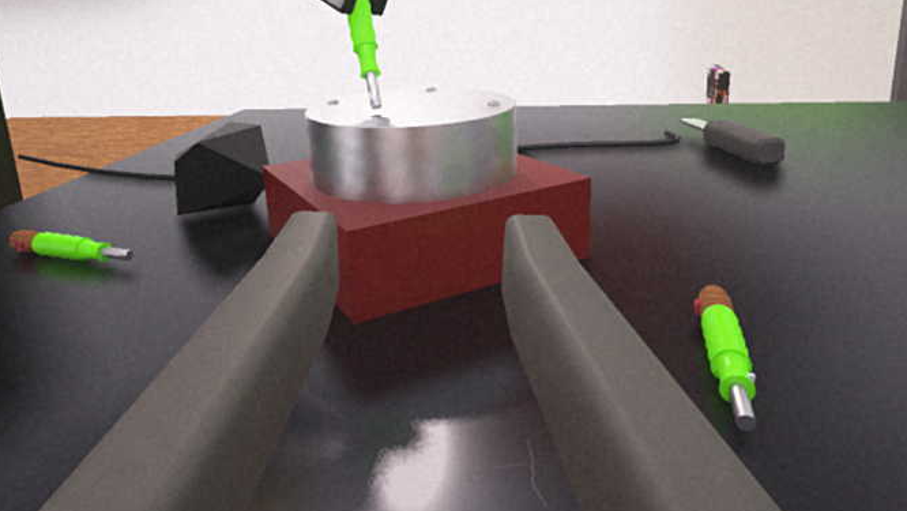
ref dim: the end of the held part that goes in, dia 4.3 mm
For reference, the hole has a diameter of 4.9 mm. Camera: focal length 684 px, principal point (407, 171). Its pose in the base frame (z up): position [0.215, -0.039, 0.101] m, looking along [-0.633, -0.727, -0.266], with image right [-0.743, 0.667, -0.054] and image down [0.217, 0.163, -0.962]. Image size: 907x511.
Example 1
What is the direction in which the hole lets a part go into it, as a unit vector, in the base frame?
[0.00, 0.00, -1.00]
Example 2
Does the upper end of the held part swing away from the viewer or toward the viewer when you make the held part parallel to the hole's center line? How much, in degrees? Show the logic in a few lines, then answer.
If it were straight, the held part would be seen about 80° from end-on
It's seen about 113° from end-on
Its upper end leans 113 - 80 = 33° away from the viewer, so its bottom points toward the viewer
Answer: Toward, 33 deg
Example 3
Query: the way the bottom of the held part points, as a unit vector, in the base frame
[0.26, 0.50, -0.83]
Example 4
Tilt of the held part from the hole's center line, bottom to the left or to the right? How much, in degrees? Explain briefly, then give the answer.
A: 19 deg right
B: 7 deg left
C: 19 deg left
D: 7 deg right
Bottom at (376, 107)
30 mm back along its center line: (363, 35)
If it were straight, that would be at (371, 23)
The difference has a component of 9.2 px to the left
At about 2.72 px/mm, that's 9.2 / 2.72 = 3.4 mm
Its upper end leans asin(3.4 / 30) = 7° that way, so its bottom points to the right
Answer: D
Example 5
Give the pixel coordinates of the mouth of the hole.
(376, 115)
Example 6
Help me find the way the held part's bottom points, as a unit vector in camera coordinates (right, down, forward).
[0.19, 0.93, -0.30]
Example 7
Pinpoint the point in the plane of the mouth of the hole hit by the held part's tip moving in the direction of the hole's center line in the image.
(377, 115)
